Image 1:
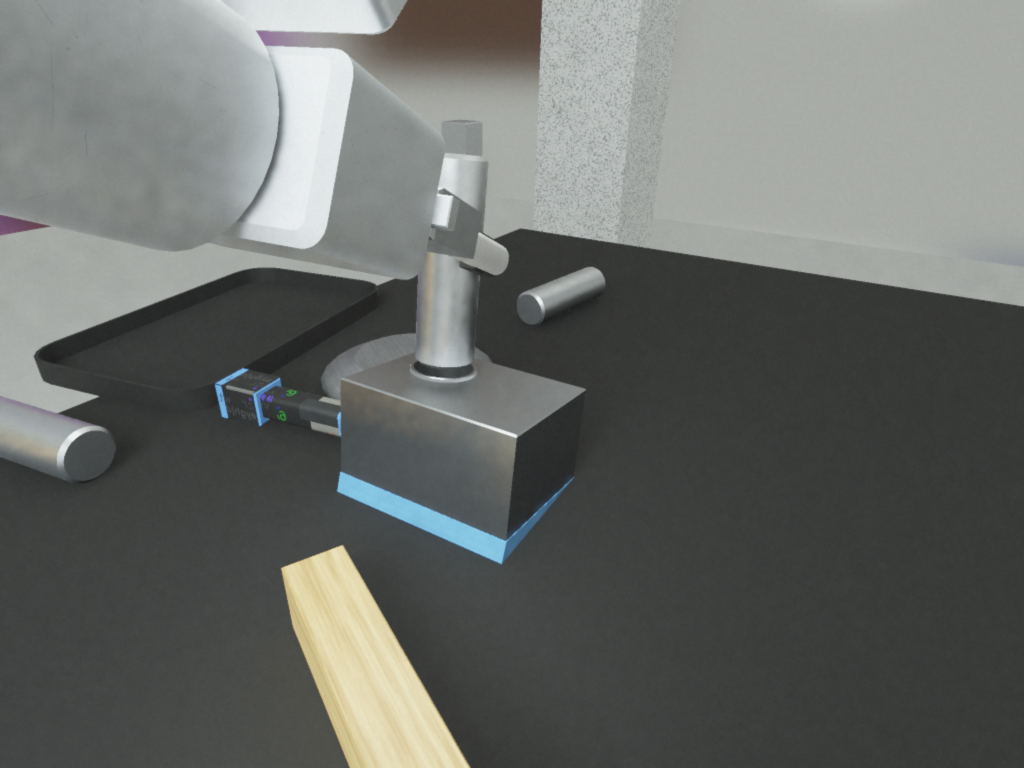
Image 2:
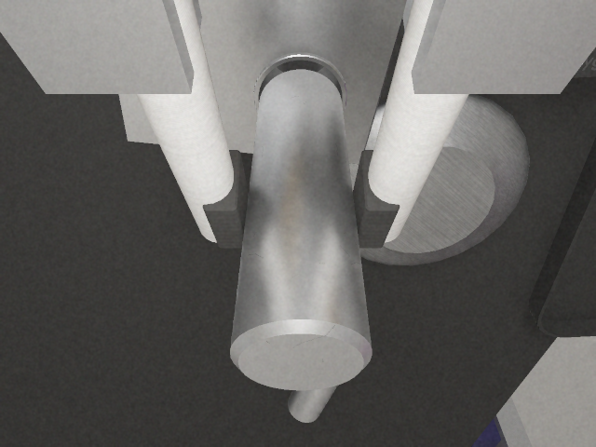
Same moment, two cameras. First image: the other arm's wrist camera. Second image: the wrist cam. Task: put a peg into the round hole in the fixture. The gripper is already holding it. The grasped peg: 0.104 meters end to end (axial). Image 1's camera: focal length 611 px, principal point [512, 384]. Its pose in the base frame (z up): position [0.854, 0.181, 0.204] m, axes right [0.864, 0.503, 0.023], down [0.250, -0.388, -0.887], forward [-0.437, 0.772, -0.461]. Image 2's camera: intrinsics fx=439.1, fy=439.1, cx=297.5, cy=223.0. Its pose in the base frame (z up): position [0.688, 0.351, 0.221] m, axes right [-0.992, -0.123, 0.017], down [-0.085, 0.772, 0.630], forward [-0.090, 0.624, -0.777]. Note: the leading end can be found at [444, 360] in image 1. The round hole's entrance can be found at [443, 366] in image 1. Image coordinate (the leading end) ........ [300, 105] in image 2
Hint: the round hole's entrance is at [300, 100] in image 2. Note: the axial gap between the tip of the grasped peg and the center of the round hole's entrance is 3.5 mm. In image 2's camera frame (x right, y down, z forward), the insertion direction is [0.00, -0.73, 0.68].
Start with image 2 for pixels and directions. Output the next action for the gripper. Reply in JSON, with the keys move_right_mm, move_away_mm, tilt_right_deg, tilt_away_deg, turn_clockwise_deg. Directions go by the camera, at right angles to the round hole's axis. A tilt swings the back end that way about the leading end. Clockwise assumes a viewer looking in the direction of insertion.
{"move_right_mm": 0.0, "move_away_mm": -0.2, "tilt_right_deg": 0, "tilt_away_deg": 0, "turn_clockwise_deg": 0}
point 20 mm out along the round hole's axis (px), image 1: [445, 331]
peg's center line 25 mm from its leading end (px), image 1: [446, 315]
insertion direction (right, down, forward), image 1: [-0.09, 0.93, 0.35]
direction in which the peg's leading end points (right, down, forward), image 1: [-0.09, 0.93, 0.35]
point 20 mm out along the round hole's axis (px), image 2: [300, 130]
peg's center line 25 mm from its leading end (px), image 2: [300, 145]
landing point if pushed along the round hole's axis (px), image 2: [300, 100]
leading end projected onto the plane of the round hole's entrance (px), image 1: [444, 366]
